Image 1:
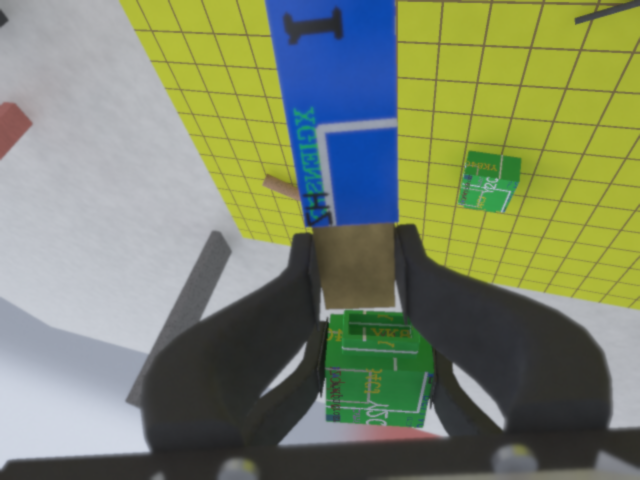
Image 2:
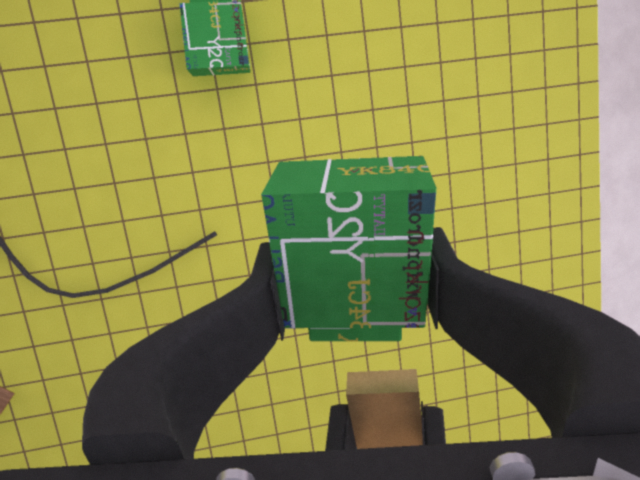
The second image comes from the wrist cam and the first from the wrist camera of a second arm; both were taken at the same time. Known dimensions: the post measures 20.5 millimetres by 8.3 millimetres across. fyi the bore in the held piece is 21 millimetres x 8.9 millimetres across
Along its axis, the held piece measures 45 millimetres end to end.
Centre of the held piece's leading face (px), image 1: [380, 325]
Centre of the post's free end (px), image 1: [360, 298]
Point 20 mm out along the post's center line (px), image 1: [364, 341]
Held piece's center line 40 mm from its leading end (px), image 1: [374, 390]
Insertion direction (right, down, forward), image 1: [-0.12, -0.78, -0.61]
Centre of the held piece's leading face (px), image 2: [355, 327]
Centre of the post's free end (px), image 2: [381, 381]
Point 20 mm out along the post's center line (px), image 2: [374, 328]
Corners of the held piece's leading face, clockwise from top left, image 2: [313, 313], [398, 313], [402, 342], [308, 342]
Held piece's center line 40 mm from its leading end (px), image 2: [349, 193]
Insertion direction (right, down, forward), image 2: [0.17, 0.86, 0.49]
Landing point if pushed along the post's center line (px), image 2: [362, 371]
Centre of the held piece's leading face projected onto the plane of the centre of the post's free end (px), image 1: [378, 287]

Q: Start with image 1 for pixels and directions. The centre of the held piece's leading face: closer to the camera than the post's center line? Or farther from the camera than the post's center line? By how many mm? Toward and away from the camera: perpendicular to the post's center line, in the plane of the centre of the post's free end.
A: Farther, 4.1 mm

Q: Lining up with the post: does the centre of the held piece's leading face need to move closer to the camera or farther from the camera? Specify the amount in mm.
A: Closer, 4.1 mm

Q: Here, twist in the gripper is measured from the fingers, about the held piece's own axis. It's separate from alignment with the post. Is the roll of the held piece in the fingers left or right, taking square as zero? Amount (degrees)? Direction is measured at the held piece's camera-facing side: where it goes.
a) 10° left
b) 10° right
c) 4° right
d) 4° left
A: c

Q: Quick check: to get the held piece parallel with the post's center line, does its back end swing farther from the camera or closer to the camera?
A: Closer

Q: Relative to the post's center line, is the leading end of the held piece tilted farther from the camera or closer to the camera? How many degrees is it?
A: Closer, 3°

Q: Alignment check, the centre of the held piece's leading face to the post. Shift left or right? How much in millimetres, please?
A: Left, 5.7 mm

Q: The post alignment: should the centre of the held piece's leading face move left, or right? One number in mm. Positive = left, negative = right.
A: 5.7

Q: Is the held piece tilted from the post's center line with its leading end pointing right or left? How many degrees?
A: Right, 5°

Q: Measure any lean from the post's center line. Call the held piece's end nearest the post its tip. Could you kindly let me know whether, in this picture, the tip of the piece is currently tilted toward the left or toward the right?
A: The tip is tilted toward the right.
